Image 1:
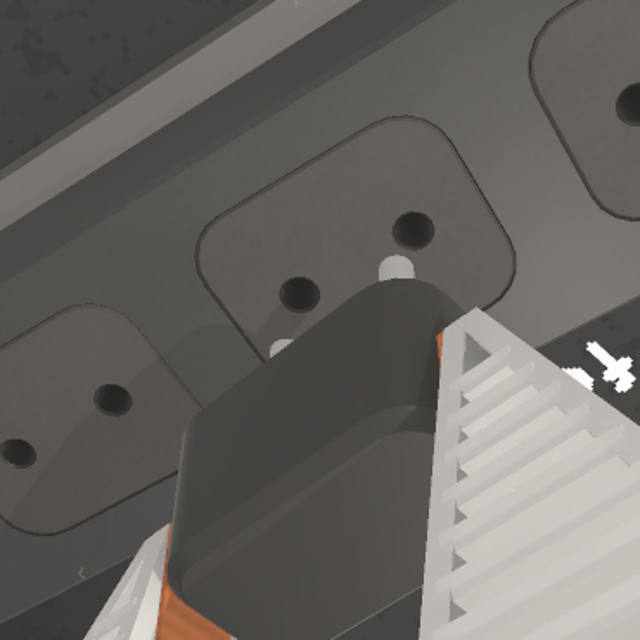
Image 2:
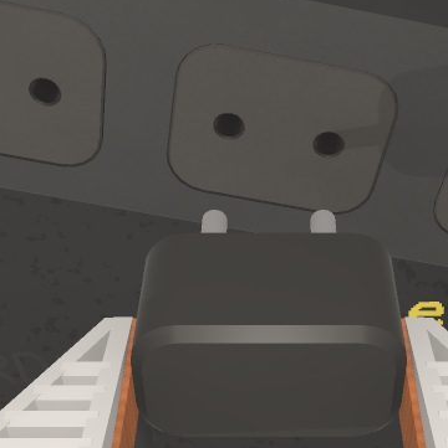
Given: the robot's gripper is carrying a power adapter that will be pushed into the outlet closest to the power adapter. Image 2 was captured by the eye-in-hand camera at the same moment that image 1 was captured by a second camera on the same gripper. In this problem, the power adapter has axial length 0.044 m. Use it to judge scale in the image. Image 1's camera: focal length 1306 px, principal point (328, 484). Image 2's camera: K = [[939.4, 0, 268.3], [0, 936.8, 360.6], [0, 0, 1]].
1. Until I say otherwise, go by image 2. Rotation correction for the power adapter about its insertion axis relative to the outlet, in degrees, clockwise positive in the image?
+10
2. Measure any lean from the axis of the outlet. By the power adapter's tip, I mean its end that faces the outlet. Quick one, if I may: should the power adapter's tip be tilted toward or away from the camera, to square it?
Toward
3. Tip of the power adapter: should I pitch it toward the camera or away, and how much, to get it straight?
Toward, 6°
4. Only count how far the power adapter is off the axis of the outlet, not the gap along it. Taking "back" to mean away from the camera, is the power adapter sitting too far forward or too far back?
too far back
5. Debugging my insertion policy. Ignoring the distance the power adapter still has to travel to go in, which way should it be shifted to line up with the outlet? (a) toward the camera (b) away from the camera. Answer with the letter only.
a
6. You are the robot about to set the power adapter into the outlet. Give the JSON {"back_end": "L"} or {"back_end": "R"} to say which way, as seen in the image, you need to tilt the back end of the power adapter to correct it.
{"back_end": "L"}
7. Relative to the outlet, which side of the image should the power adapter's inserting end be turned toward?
Right
